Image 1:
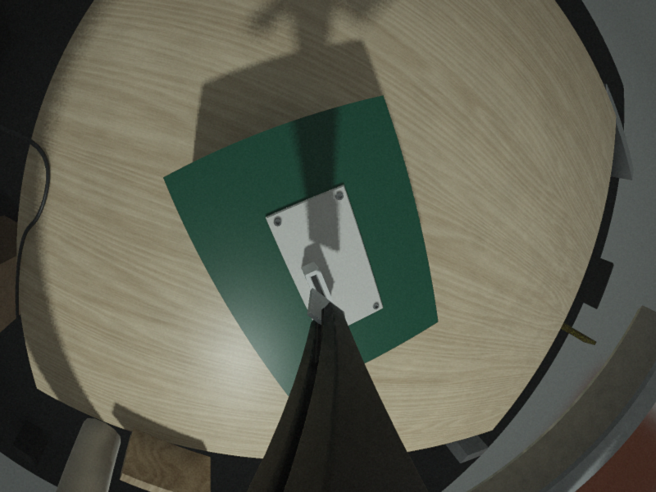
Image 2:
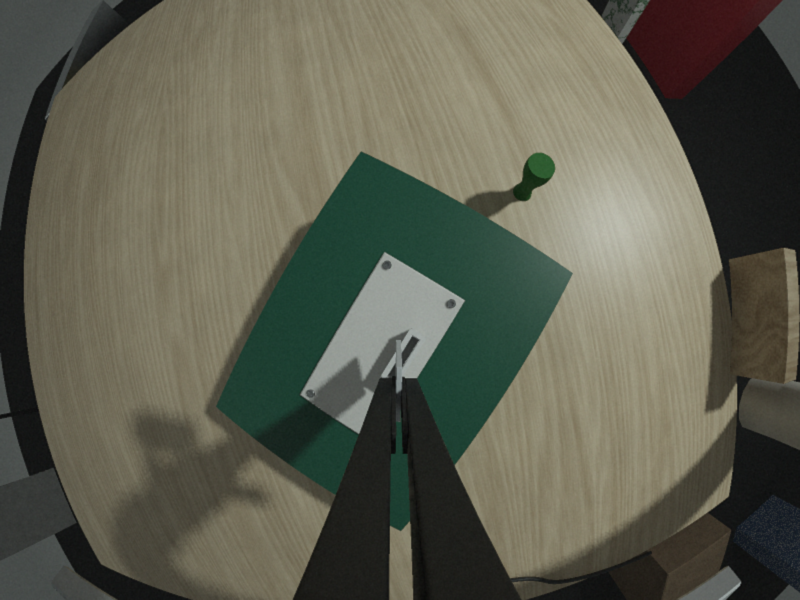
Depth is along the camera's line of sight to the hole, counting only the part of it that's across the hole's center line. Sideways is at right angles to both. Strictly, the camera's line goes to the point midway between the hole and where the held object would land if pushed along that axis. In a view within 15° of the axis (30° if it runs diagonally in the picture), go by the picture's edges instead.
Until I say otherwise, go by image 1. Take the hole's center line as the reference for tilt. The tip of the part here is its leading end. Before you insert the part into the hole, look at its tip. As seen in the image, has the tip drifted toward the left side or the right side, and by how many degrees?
The right side, 11.5 degrees
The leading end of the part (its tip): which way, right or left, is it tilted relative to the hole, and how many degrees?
Right, 11.5°
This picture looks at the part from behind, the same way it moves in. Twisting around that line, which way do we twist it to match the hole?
Clockwise.
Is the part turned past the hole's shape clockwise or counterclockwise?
counterclockwise
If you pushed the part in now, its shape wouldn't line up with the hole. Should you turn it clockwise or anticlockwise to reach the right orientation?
Turn it clockwise.
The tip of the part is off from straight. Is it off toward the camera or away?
away
